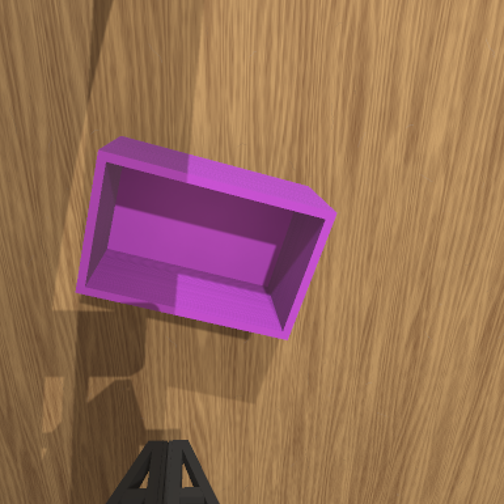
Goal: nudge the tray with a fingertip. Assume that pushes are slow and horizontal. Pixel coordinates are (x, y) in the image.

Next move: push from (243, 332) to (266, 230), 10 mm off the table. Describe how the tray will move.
It slides, and turns counterclockwise by about 30° (seen from above).
